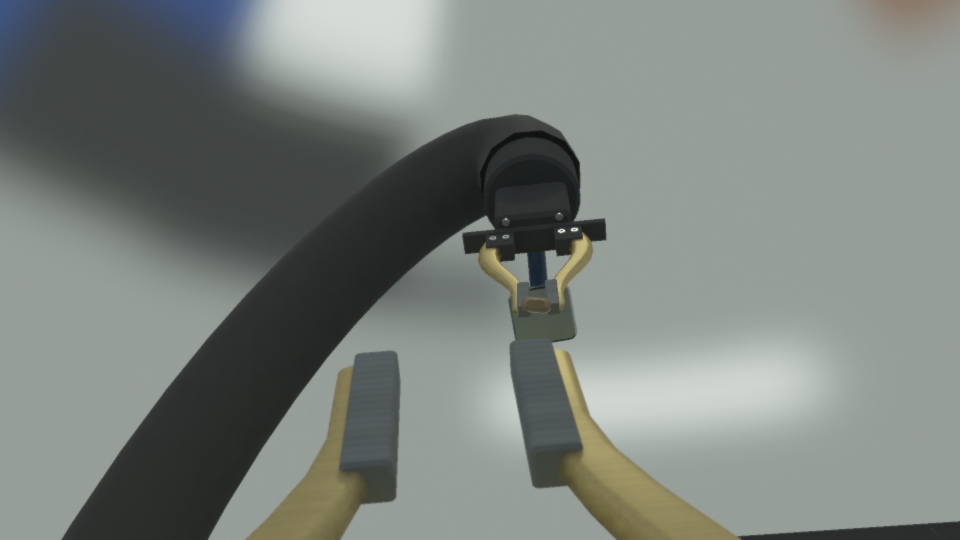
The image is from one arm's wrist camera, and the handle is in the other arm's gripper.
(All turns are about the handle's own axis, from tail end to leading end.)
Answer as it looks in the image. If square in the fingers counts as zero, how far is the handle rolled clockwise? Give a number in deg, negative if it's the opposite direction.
9
